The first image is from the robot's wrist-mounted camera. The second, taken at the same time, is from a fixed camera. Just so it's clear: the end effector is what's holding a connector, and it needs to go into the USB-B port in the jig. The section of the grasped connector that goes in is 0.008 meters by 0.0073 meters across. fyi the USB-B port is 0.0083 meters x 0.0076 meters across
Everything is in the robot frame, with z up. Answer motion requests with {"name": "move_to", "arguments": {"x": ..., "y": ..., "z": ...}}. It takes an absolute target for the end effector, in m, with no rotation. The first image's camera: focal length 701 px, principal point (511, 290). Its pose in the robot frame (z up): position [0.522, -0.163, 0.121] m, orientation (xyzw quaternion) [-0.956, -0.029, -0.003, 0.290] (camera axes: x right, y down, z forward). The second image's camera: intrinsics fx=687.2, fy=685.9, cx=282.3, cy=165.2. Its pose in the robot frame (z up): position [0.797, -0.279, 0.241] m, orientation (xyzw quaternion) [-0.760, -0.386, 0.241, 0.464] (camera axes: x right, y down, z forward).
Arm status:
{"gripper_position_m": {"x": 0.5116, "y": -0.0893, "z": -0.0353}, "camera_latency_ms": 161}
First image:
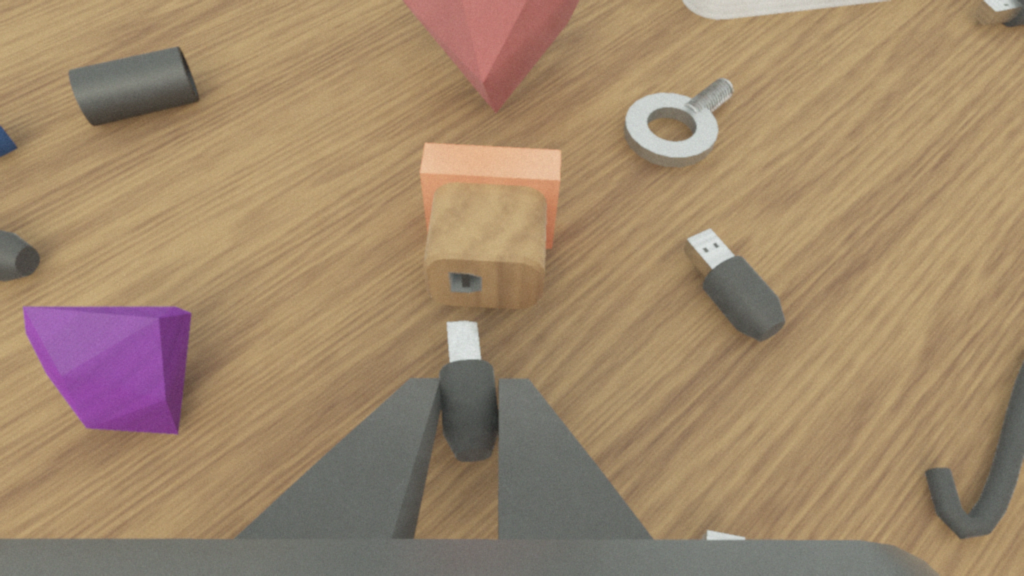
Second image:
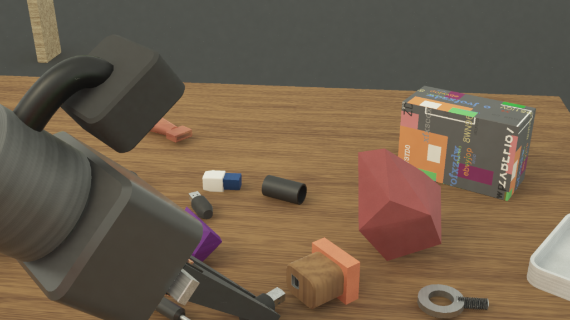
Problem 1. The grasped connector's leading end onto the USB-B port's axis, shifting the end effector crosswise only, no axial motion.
{"name": "move_to", "arguments": {"x": 0.5116, "y": -0.0893, "z": -0.0307}}
